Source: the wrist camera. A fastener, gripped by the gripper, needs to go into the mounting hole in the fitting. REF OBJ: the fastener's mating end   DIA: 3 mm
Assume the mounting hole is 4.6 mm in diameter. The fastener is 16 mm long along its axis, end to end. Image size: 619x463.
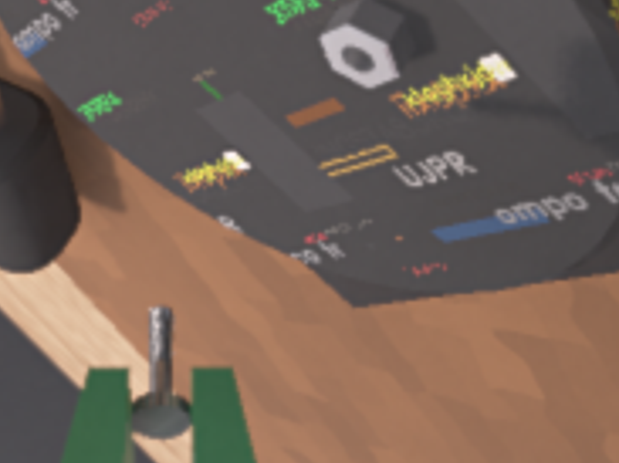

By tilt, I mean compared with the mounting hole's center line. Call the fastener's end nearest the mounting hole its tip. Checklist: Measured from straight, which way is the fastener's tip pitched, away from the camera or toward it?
The tip is pitched 24° away from the camera.

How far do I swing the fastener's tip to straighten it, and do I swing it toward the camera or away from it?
24°, toward the camera

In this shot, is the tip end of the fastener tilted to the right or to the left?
It's tilted to the left.

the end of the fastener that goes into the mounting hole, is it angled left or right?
left

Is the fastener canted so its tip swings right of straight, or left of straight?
Left

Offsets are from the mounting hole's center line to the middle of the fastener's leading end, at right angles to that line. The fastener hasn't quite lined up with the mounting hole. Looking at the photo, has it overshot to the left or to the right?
It has overshot to the left.

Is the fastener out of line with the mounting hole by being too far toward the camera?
No

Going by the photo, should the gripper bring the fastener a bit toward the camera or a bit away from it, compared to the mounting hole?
A bit toward the camera, 19.3 mm.

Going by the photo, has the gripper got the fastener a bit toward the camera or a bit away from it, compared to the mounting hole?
A bit away from the camera, 19.3 mm.
